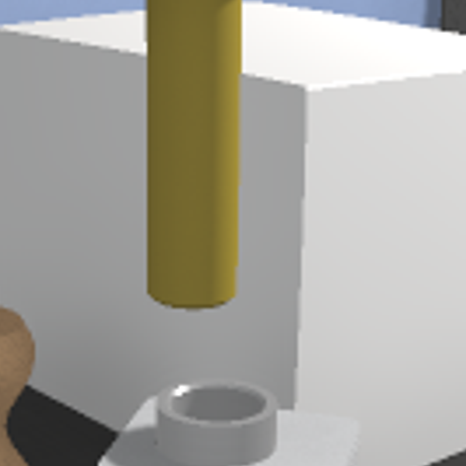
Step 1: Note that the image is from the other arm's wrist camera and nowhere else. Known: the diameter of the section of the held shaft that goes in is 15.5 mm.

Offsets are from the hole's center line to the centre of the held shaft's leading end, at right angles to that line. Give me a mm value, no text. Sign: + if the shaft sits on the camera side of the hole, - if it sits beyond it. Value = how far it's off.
-4.6

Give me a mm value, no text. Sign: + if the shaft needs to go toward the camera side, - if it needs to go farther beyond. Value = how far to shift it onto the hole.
4.6

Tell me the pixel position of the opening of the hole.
(216, 401)

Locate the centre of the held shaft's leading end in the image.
(191, 296)

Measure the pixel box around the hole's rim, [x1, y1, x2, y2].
[170, 384, 263, 420]

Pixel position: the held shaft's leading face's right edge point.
(230, 297)

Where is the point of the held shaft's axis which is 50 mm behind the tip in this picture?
(193, 6)

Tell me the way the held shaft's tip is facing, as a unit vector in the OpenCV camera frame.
[0.02, 0.91, 0.41]

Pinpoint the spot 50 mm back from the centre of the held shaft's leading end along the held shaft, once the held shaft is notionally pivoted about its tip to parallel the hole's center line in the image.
(193, 6)

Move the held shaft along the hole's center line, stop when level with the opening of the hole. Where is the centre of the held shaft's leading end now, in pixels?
(190, 390)

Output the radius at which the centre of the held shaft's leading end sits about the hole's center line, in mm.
6.6 mm
